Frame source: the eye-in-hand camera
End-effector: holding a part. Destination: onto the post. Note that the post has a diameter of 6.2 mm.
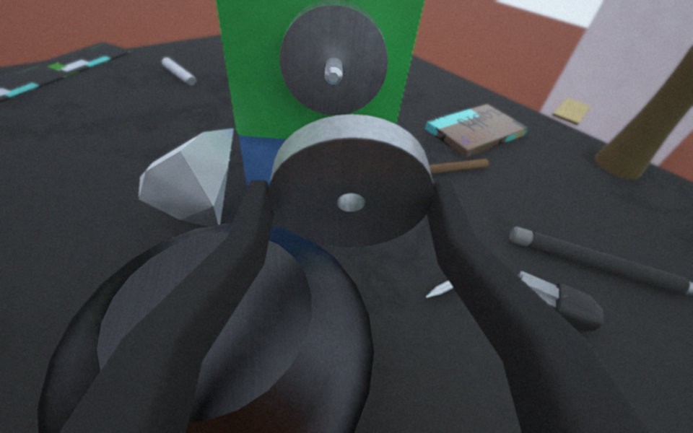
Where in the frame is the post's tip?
(333, 77)
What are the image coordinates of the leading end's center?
(350, 179)
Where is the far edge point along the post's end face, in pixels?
(333, 82)
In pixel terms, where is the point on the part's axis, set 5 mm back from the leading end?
(350, 193)
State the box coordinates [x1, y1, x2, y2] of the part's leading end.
[273, 114, 428, 224]
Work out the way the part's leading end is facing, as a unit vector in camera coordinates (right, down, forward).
[0.00, -0.76, 0.64]
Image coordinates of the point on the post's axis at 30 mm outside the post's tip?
(331, 123)
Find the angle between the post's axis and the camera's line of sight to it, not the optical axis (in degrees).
23
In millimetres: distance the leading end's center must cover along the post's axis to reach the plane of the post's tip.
46.5 mm
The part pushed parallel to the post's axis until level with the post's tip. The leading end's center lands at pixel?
(348, 95)
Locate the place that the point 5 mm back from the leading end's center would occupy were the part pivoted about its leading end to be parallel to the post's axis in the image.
(350, 192)
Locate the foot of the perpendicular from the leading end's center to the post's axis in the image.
(329, 158)
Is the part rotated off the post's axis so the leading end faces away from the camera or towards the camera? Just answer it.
towards
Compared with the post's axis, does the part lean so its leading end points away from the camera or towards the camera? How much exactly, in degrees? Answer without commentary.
5 degrees towards
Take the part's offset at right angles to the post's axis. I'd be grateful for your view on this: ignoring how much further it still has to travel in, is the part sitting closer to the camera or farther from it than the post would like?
farther
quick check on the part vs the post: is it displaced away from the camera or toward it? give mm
away from the camera, 6.5 mm
